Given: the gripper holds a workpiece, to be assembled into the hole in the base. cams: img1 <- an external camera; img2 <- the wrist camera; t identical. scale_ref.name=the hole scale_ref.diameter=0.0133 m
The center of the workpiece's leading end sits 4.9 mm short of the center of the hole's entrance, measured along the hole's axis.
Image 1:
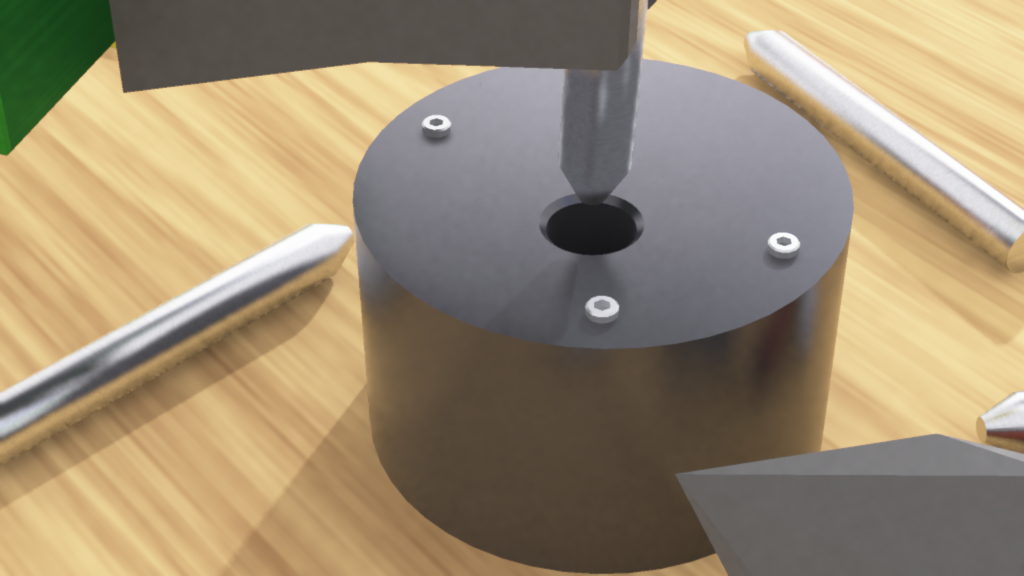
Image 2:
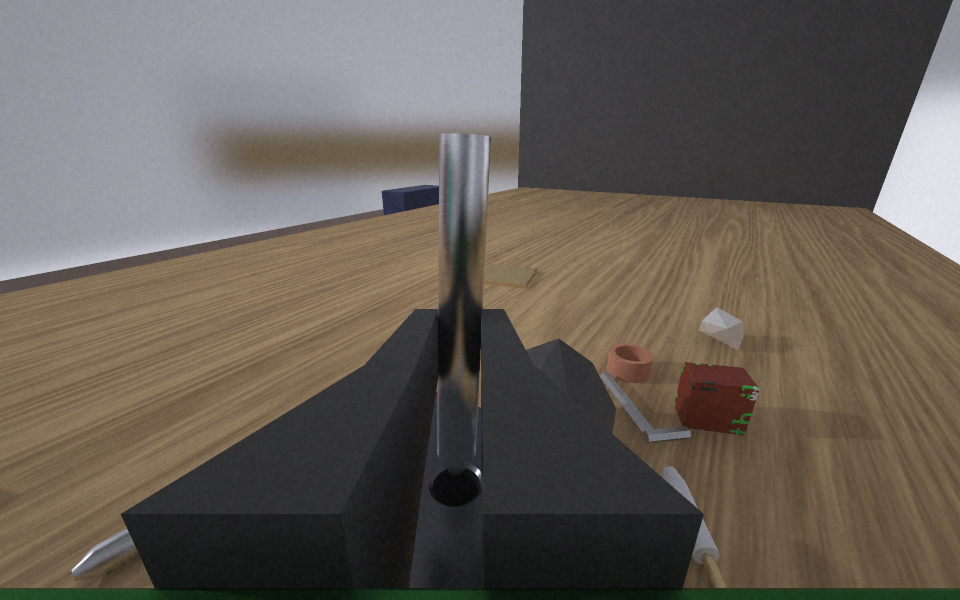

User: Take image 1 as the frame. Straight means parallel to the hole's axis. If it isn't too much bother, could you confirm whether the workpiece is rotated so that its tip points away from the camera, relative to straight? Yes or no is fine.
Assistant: Yes

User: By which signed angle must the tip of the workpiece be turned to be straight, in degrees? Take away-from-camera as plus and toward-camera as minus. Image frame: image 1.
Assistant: -4°

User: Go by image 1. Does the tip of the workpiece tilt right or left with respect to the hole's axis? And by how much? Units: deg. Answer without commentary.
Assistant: left, 3°

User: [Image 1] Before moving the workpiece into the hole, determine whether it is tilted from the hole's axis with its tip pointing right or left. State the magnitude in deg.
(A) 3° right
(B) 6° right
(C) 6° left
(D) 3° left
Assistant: D

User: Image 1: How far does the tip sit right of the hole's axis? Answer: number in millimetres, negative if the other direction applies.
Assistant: 0.0
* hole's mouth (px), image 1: x=591, y=223
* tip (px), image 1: x=591, y=195
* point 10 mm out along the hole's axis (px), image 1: x=592, y=166
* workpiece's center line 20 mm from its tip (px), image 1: x=601, y=83
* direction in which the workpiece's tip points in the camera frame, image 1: [-0.04, 0.74, 0.68]
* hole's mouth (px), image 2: x=456, y=482
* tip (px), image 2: x=456, y=469
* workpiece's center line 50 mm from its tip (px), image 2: x=460, y=295
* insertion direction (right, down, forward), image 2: [0.01, 0.92, 0.38]
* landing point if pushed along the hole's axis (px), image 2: x=456, y=482
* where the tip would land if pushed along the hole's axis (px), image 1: x=591, y=223

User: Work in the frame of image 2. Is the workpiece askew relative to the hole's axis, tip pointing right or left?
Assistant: left
